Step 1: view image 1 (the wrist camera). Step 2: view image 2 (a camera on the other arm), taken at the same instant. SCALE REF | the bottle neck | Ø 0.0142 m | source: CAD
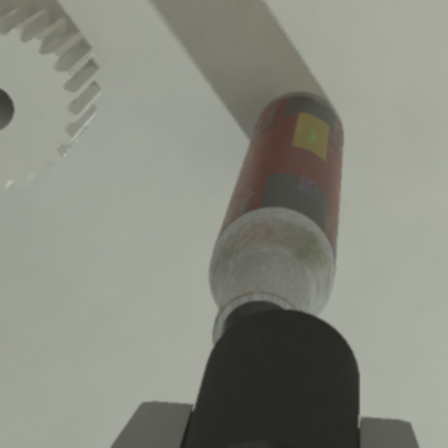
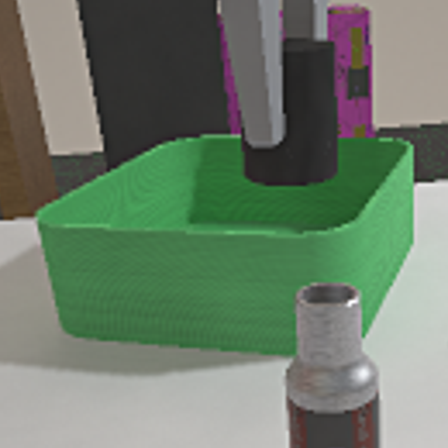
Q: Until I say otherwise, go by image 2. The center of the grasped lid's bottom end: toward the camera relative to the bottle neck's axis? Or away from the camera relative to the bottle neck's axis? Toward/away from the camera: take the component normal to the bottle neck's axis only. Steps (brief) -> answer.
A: Image 2: leading end at (290, 173), bottle neck at (327, 294)
Image 1: leading end at (282, 380), bottle neck at (259, 337)
Let g be the gap along the axis, d the offset away from image 2's camera, and s the offset to the right in image 2
s ≈ -6.1 mm
In image 2 it looks 25.2 mm out along the axis: 0.92 g + 0.39 d + 0.01 s = 25.2
In image 1 it looks 3.9 mm across the axis (right is positive): 0.9 d + 0.44 s = 3.9
Solving: g = 24.4 mm, d = 7.3 mm
=> away

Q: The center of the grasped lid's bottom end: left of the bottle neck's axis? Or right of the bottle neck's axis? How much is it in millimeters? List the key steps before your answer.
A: Leading end at (290, 173), bottle neck at (327, 294)
Gap along the axis ≈ 24.3 mm
Pushed straight on, it lands at (298, 282)
Its miss has a component of 28.0 px left
Scale that way ≈ 4.6 px/mm
Offset = 28.0 / 4.6 = 6.1 mm
=> 6.1 mm left
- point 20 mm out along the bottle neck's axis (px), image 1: (243, 418)
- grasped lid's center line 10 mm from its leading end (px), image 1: (275, 432)
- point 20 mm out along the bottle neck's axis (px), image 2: (322, 202)
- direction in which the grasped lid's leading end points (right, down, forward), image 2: [0.02, 0.88, 0.48]
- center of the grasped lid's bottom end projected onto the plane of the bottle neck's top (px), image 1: (295, 287)

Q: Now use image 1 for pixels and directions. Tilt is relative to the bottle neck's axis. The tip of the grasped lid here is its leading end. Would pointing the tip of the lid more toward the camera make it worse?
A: Yes

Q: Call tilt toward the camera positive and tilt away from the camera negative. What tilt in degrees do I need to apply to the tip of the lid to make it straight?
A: -2°
